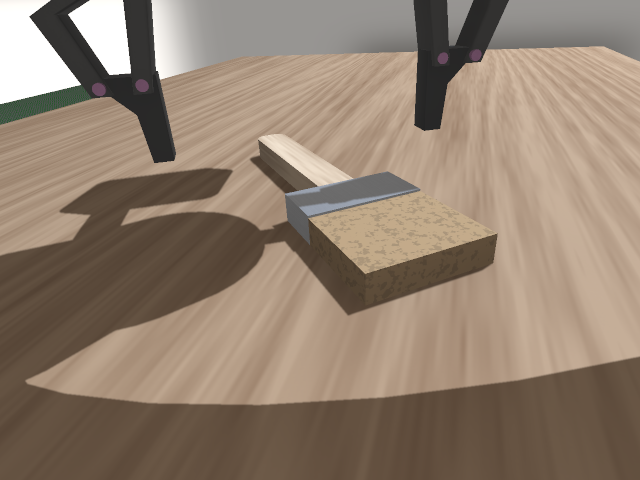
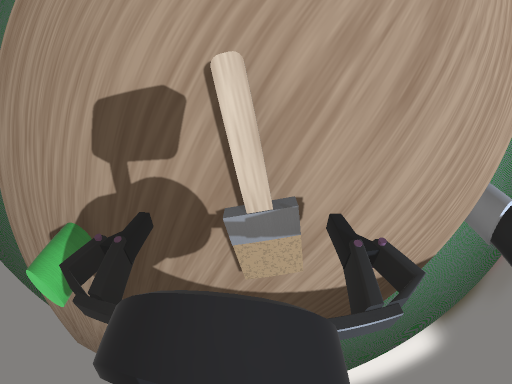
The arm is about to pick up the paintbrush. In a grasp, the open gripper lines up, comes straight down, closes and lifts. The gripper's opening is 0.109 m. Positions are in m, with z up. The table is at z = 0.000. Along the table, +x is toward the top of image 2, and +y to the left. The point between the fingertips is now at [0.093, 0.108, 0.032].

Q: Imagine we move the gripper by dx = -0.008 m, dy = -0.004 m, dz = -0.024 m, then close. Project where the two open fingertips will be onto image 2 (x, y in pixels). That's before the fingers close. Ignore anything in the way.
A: [171, 210] and [321, 210]

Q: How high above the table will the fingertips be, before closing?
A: 0.008 m

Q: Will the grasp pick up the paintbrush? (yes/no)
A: yes
